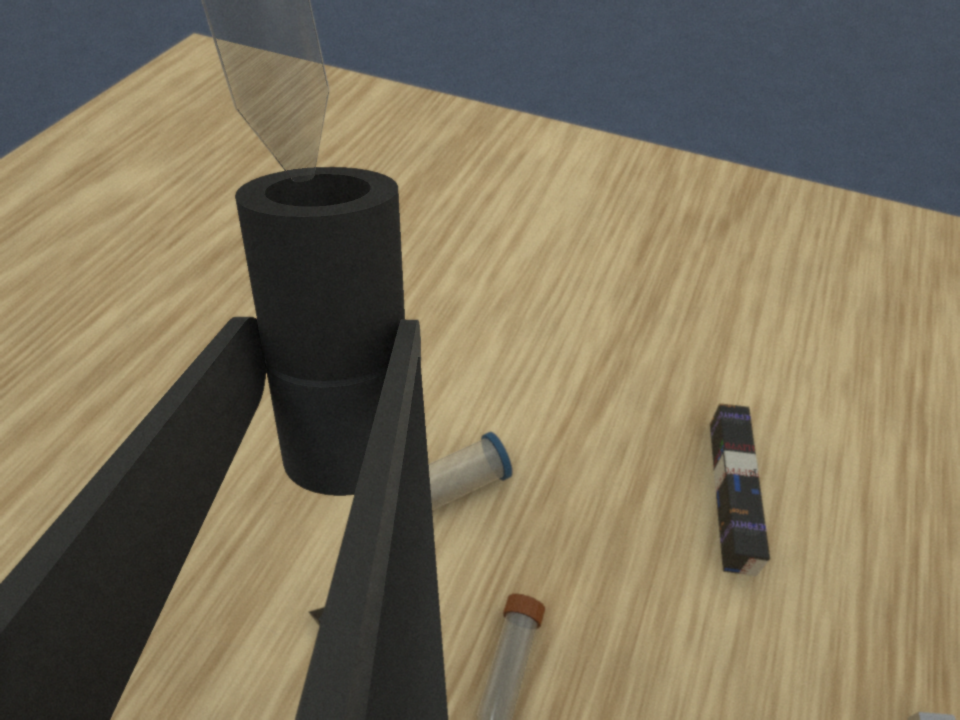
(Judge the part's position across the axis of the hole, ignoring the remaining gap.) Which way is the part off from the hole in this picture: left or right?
left
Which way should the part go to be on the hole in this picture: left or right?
right
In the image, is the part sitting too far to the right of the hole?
No
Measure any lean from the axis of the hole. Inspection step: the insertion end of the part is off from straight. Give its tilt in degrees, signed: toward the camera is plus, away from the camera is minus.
-6.4°
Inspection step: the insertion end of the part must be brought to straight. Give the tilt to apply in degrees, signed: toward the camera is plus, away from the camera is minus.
6.4°
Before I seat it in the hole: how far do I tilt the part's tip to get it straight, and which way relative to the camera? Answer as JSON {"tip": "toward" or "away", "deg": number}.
{"tip": "toward", "deg": 6.4}
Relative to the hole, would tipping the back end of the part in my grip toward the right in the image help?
Yes
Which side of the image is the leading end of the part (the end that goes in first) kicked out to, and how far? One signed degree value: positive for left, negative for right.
-7.1°
